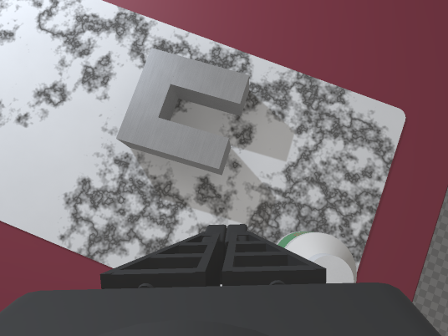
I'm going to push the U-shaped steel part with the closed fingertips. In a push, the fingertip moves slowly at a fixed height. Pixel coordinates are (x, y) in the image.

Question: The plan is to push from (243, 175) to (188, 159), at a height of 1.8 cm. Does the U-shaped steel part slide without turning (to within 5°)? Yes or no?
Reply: No

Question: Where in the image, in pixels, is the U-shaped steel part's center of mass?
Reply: (182, 111)

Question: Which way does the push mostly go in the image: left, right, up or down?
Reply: left
